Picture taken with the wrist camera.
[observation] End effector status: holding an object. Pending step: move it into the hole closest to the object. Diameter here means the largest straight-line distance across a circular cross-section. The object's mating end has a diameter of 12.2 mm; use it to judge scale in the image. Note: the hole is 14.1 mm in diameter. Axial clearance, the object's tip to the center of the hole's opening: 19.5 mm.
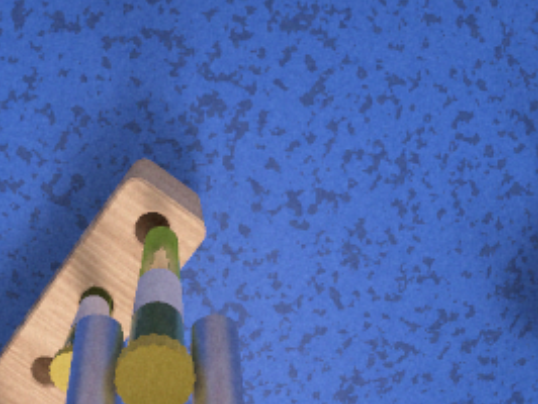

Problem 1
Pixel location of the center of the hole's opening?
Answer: x=152, y=230

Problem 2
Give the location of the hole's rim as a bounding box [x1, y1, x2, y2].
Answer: [134, 212, 170, 247]

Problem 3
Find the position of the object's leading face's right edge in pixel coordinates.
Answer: x=176, y=242

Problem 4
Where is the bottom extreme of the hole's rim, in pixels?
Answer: x=152, y=247

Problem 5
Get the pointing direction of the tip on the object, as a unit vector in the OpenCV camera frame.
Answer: [-0.01, -0.24, 0.97]

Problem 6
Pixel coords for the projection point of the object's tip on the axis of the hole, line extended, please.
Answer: x=150, y=243

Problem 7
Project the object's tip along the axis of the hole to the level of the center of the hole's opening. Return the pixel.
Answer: x=162, y=229

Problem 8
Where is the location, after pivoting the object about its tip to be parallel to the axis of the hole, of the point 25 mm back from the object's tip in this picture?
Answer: x=159, y=263

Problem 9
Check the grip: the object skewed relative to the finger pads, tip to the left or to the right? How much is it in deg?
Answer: 1° left

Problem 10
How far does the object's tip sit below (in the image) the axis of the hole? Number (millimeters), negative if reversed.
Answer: -0.5

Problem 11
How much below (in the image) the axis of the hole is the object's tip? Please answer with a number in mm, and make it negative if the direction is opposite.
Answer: -0.5

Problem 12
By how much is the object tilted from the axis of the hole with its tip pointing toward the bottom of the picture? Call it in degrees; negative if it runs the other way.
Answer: +1

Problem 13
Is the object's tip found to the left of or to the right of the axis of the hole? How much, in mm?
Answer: 4.1 mm right

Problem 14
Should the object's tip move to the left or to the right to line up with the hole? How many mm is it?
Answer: 4.1 mm left
